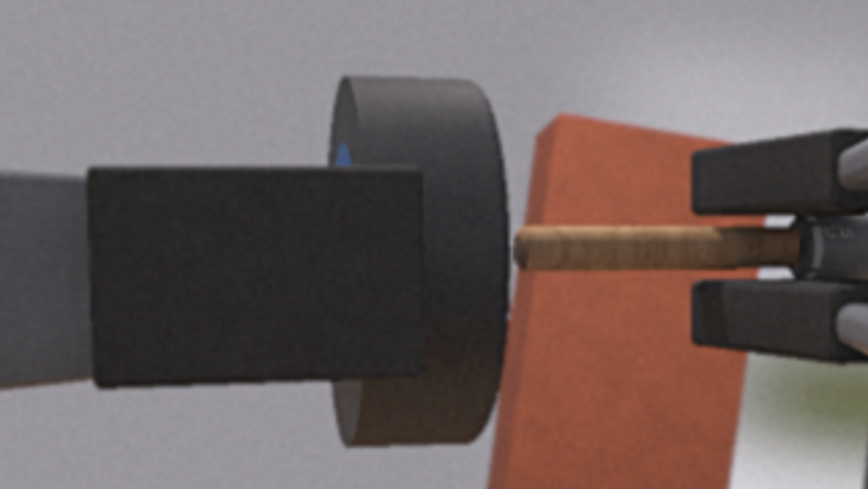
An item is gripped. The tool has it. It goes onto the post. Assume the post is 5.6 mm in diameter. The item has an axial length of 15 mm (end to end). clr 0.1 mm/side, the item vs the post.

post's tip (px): (516,249)
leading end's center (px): (469,263)
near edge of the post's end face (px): (520,249)
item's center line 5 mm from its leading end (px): (429,263)
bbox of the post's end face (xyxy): [512, 233, 520, 265]
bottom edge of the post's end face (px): (516,266)
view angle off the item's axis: 78 deg
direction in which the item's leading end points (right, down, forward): [0.97, -0.01, 0.23]
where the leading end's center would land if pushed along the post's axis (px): (516,262)
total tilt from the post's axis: 1 deg
